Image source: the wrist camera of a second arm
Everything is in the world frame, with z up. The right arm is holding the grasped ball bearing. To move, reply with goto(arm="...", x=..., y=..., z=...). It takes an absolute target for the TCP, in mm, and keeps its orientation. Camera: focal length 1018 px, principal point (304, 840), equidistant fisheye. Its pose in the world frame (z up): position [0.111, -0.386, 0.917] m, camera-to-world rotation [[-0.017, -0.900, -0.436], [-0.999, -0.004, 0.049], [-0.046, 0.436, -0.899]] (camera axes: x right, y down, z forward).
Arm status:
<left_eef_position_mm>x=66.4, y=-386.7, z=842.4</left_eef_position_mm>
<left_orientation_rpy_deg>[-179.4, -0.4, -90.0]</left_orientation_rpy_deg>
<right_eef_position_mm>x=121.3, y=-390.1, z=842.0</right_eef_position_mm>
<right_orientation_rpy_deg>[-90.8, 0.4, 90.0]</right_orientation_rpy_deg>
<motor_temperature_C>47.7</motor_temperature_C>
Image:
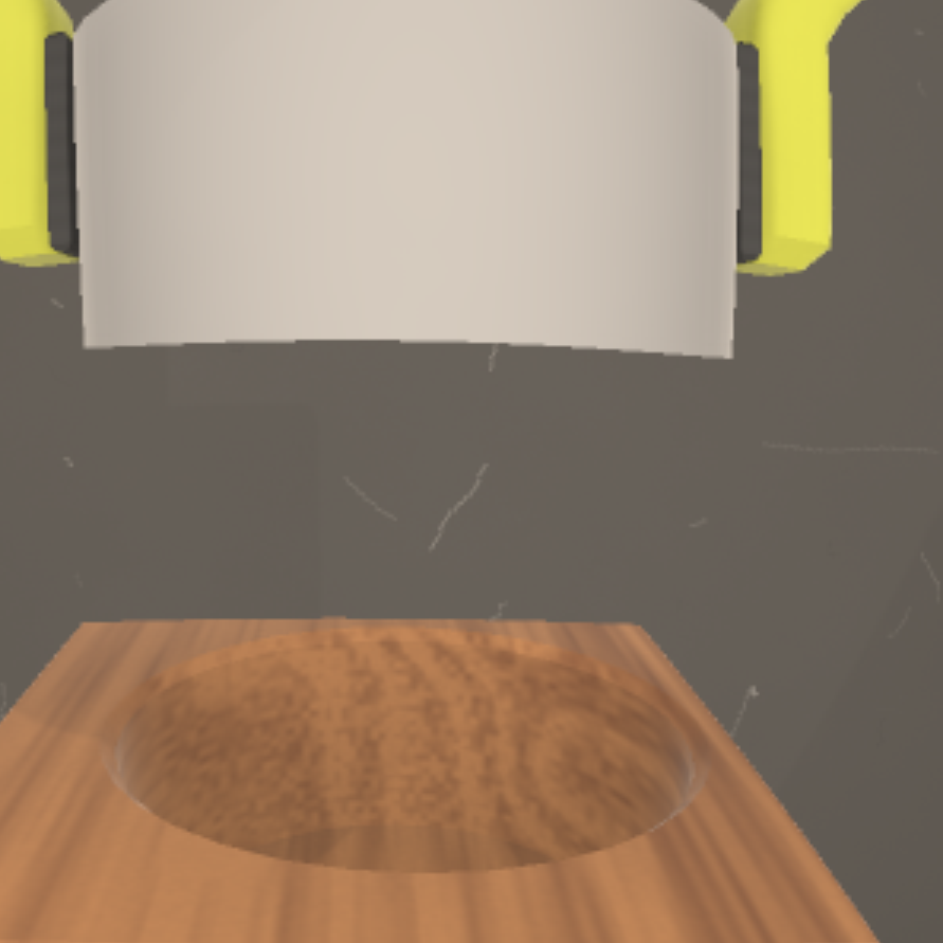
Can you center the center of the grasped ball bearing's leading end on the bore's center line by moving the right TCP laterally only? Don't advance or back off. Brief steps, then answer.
Now at x=121.3, y=-390.1, z=842.0
Move by x=0.0, y=-0.2, z=-0.1
x: 121.3 + 0.0 = 121.3
y: -390.1 - 0.2 = -390.3
z: 842.0 - 0.1 = 841.9
Final answer: goto(arm="right", x=121.3, y=-390.3, z=841.9)
